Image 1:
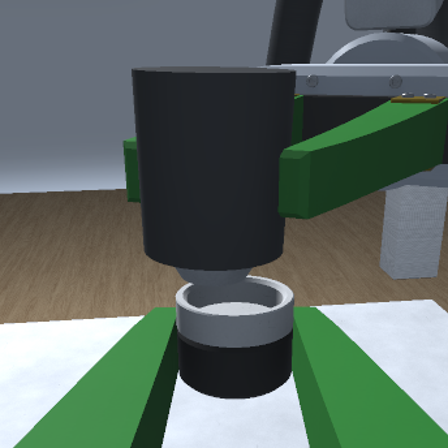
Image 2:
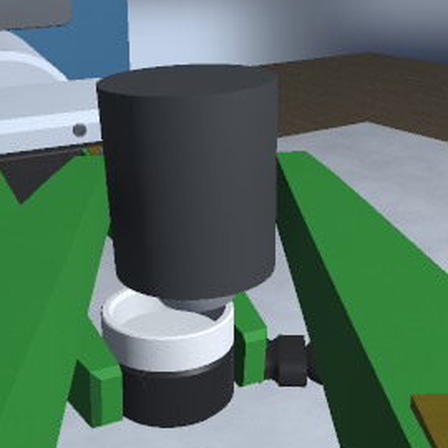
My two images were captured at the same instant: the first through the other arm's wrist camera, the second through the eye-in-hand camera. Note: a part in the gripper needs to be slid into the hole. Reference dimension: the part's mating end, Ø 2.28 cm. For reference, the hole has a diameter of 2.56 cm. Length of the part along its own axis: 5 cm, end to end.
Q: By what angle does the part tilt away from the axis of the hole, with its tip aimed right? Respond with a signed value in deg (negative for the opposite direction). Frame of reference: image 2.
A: 1

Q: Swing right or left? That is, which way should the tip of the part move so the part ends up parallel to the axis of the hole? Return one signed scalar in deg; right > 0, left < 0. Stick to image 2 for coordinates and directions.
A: -1
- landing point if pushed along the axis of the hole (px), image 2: [197, 309]
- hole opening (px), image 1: [234, 293]
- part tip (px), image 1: [213, 274]
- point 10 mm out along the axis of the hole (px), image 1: [234, 257]
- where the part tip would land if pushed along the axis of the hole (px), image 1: [213, 287]
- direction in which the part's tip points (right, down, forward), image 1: [-0.01, 0.90, 0.44]

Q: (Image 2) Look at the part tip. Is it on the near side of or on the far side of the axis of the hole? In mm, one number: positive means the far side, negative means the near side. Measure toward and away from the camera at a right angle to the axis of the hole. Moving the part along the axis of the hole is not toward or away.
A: -1.9
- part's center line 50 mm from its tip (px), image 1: [214, 71]
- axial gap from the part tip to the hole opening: 3.7 mm
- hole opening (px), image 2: [167, 306]
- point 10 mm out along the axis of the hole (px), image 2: [165, 267]
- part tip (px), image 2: [196, 294]
